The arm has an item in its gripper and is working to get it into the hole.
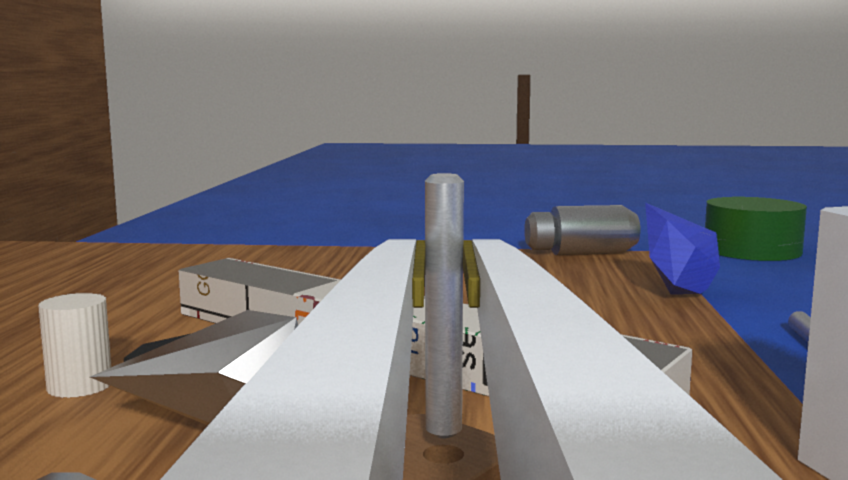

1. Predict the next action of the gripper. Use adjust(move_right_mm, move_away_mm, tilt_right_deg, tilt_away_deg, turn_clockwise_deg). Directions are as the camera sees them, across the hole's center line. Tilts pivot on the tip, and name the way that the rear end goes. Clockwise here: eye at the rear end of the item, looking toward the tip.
adjust(0.0, -0.8, 0, 0, 0)

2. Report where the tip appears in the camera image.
[443, 432]

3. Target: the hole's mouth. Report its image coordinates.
[443, 453]

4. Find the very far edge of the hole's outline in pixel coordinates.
[443, 444]

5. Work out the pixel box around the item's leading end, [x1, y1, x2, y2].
[431, 427, 456, 438]

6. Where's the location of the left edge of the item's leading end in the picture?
[431, 432]

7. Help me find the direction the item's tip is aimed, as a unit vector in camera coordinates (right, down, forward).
[0.00, 0.98, 0.19]

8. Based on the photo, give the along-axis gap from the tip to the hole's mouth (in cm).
0.40

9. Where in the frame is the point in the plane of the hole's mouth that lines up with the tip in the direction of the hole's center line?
[443, 452]

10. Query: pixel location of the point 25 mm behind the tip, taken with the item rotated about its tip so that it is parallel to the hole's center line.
[444, 308]

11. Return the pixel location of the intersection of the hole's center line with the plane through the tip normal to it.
[443, 434]
